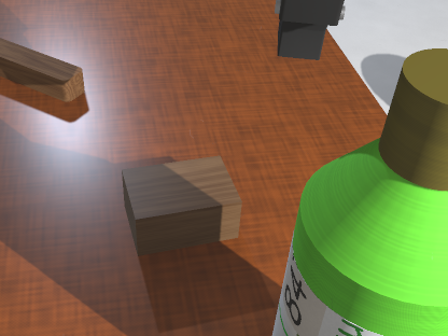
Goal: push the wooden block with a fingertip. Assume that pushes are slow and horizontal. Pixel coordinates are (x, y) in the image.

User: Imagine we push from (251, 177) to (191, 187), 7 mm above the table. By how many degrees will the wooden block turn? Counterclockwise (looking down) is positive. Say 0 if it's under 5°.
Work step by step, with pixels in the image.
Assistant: In the image, it goes mostly left.
The center of mass is at (180, 203). Projected to the push's height, it's at (180, 212).
The push's line passes above the center of mass.
Pushing left, above the center of mass, turns it counterclockwise.
Answer: 14
